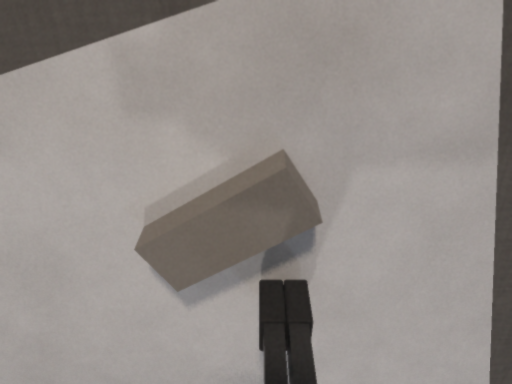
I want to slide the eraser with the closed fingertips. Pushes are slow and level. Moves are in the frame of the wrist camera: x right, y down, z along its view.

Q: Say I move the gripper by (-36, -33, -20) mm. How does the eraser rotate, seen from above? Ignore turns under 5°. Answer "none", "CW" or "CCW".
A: CW

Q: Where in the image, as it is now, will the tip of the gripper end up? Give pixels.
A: (176, 211)

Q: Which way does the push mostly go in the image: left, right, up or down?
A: left

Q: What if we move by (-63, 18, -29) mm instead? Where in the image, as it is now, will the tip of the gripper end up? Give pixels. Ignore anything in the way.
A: (83, 378)
